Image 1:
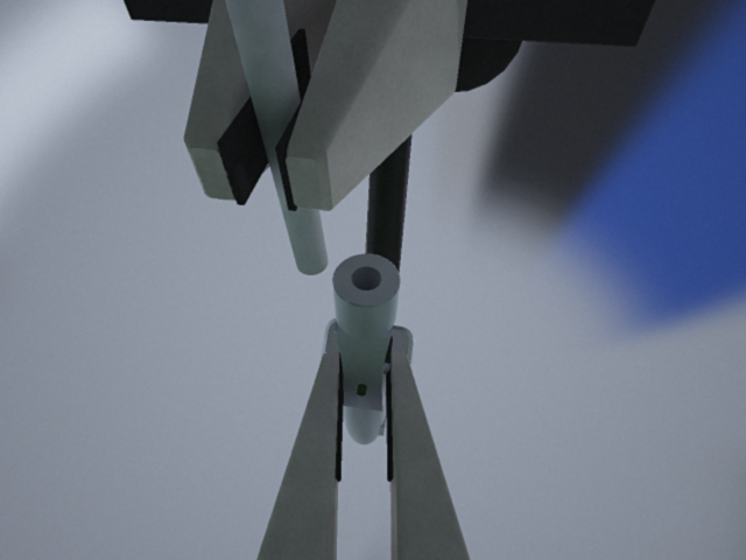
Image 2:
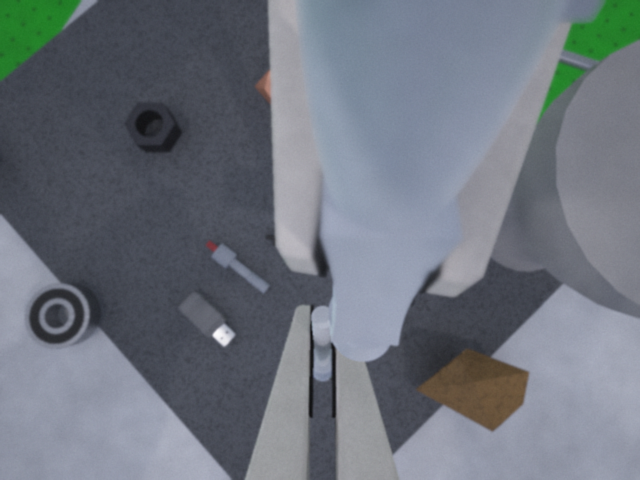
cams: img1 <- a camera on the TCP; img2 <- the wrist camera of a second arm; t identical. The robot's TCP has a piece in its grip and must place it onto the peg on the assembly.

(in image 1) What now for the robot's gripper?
Tilt the piece's rear end 3 degrees right, pivoting on its leading end. Move the piece 9 mm left and 2 mm towards the camera. Then push it straight on.
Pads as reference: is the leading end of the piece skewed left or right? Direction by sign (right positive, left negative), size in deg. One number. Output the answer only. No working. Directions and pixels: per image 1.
0
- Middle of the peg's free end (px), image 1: x=312, y=262
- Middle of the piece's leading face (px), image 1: x=366, y=278
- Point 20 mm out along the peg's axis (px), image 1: x=326, y=324
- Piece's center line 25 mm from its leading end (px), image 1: x=365, y=345
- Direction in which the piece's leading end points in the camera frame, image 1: [0.02, -0.62, -0.79]
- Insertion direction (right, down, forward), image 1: [-0.03, -0.59, -0.80]
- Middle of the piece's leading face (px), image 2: x=361, y=329
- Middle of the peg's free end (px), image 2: x=322, y=317
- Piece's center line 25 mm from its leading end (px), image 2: x=369, y=284
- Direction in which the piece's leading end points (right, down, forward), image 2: [0.05, 0.47, 0.88]
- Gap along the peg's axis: 9 mm
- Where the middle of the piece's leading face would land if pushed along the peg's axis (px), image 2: x=357, y=338
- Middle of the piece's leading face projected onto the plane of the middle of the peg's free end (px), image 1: x=364, y=246
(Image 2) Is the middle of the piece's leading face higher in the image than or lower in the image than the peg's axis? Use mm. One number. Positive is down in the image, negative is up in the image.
5
